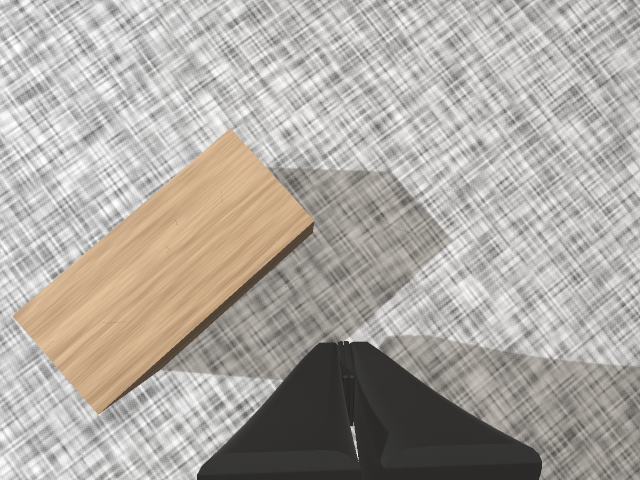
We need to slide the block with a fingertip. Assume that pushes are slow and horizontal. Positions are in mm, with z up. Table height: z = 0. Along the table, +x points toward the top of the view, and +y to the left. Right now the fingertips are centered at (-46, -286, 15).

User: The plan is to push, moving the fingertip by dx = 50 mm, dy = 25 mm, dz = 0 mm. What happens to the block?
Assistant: It slides, and turns counterclockwise by about 40° (seen from above).

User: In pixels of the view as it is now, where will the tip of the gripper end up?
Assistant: (262, 202)

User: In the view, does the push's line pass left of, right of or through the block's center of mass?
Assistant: Right of it

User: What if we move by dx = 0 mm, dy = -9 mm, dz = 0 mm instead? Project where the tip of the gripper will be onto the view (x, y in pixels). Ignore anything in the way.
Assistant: (370, 363)
